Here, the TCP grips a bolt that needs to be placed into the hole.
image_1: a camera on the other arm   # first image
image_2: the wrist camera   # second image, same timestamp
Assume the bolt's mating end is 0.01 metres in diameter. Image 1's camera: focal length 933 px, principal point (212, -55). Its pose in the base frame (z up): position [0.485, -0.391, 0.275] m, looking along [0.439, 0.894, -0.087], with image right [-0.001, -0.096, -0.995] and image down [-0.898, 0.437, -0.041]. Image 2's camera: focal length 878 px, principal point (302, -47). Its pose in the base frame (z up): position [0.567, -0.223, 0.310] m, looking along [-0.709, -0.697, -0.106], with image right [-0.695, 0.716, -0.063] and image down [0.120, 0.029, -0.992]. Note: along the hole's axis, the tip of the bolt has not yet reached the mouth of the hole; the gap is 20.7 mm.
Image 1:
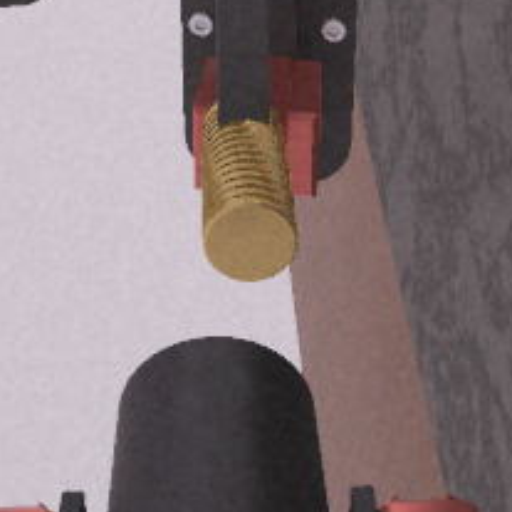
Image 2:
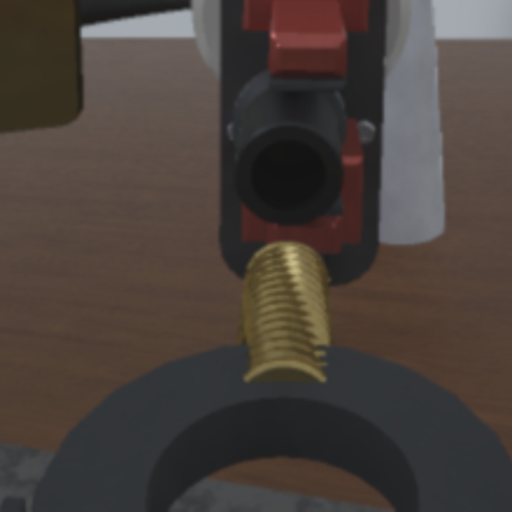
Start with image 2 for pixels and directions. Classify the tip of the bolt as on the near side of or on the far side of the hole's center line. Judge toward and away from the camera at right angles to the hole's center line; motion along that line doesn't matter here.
far side
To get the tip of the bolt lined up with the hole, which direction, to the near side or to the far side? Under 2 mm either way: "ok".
near side
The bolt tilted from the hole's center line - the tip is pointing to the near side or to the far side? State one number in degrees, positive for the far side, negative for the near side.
0
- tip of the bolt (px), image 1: (250, 244)
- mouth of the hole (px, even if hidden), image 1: (216, 411)
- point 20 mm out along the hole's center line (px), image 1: (213, 249)
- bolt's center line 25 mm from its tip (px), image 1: (241, 118)
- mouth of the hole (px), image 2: (288, 175)
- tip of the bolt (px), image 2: (286, 278)
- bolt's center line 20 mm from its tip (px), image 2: (284, 391)
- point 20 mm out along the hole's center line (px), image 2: (287, 246)
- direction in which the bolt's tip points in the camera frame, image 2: [-0.01, -0.17, 0.99]
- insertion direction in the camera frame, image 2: [-0.01, -0.16, 0.99]
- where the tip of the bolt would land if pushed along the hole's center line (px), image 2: (287, 200)
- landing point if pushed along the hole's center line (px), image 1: (262, 409)
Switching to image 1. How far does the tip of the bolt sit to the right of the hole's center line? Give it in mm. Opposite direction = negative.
3.7
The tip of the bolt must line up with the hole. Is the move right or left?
left
